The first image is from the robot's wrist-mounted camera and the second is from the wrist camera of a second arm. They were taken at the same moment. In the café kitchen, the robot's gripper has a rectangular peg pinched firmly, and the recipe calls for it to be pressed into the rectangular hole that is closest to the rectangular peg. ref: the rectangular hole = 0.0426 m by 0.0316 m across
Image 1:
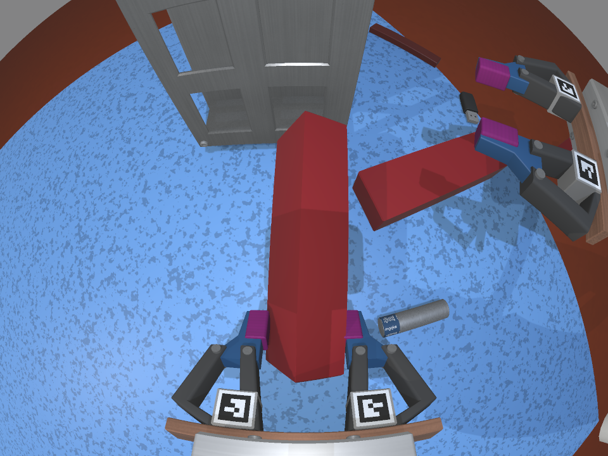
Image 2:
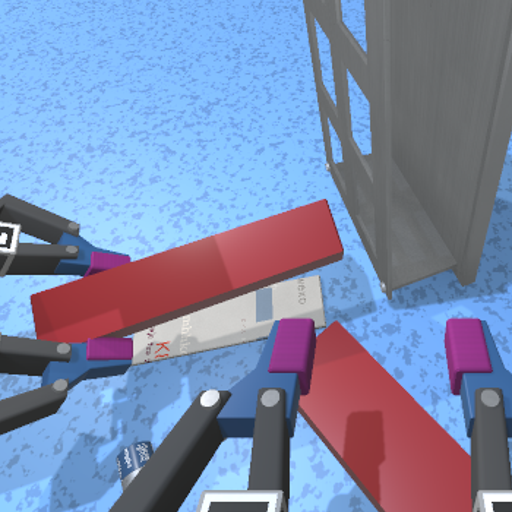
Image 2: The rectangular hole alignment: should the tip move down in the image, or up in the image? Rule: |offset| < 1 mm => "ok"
Up
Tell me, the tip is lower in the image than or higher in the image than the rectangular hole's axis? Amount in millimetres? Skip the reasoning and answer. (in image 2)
5 mm lower
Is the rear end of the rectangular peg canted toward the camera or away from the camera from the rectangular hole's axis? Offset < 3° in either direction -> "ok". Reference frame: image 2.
Away
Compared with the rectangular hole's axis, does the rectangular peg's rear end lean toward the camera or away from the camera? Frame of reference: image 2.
Away
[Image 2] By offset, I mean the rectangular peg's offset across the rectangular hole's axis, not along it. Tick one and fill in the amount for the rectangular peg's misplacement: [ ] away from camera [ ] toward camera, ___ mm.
Toward camera, 5 mm
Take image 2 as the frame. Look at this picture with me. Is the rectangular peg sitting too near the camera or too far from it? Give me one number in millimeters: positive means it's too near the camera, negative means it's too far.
+5 mm
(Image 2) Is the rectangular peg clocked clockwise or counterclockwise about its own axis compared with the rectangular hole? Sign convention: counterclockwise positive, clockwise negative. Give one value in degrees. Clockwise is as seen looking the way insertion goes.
-28
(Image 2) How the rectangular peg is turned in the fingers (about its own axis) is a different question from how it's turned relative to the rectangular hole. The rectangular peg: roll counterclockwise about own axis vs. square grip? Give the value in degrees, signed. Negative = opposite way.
-28
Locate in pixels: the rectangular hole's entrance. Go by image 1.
(298, 110)
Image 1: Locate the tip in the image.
(310, 131)
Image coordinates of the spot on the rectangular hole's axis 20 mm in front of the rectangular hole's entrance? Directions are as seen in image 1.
(297, 135)
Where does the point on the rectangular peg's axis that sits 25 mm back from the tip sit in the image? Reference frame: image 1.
(308, 169)
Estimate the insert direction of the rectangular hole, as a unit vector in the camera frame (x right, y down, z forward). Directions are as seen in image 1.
[0.00, -0.97, 0.26]
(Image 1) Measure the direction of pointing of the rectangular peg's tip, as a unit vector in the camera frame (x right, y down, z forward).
[0.04, -0.98, 0.19]
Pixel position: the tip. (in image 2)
(335, 230)
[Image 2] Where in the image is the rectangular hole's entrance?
(363, 211)
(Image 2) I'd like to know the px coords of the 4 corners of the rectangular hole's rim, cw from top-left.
(351, 163), (373, 206), (375, 257), (356, 215)
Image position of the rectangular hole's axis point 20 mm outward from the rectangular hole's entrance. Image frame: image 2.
(327, 223)
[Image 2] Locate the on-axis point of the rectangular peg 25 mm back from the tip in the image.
(287, 246)
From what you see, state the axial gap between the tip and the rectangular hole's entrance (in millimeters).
18
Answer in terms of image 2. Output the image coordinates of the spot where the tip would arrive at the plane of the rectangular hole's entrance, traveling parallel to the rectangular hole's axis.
(368, 219)
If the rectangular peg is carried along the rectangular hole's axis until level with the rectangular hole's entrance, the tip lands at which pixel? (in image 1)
(309, 109)
